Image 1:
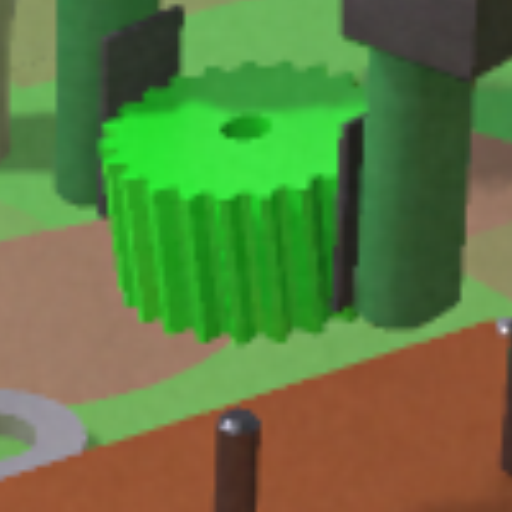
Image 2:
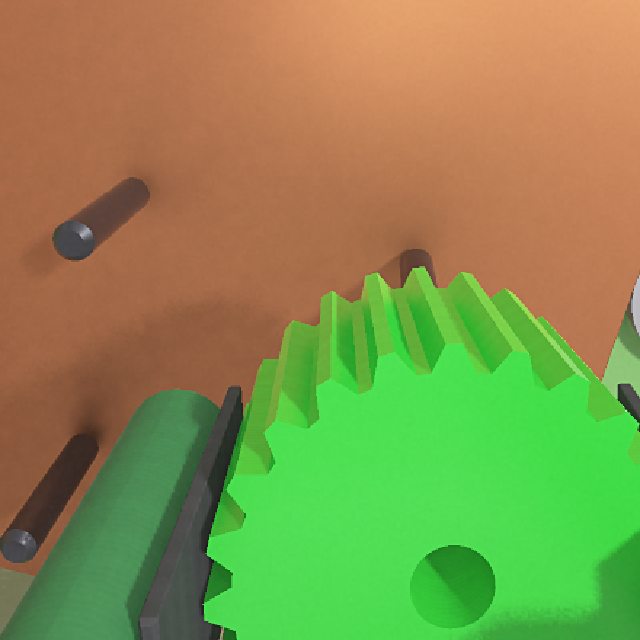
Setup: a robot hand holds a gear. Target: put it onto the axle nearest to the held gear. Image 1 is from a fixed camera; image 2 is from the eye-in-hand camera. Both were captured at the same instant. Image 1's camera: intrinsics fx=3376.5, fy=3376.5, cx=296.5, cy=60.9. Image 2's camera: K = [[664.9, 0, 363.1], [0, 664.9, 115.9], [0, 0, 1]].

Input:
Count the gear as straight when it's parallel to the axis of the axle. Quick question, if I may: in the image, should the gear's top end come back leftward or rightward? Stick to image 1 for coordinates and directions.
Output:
It should come back 8° rightward.
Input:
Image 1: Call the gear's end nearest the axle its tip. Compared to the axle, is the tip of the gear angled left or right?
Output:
Right.
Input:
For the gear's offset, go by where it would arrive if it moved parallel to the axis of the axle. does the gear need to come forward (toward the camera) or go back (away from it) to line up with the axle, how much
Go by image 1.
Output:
back, 1 mm
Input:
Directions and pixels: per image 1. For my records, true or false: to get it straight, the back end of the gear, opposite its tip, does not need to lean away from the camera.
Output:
False
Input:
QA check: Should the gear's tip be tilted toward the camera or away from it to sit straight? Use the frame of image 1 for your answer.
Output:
The tip should be tilted 3° toward the camera.
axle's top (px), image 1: (238, 415)
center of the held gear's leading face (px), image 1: (262, 268)
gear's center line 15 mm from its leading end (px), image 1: (252, 178)
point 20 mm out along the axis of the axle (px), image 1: (243, 296)
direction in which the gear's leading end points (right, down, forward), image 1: [0.09, 0.89, 0.45]
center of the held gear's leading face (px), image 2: (418, 440)
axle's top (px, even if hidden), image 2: (425, 331)
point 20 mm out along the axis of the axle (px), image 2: (436, 408)
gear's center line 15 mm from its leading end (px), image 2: (437, 522)
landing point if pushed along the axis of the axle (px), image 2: (409, 335)
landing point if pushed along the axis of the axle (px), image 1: (255, 419)
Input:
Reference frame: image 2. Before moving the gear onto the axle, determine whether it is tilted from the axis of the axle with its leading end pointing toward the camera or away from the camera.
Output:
away
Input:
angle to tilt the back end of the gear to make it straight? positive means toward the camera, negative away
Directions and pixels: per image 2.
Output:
-7°
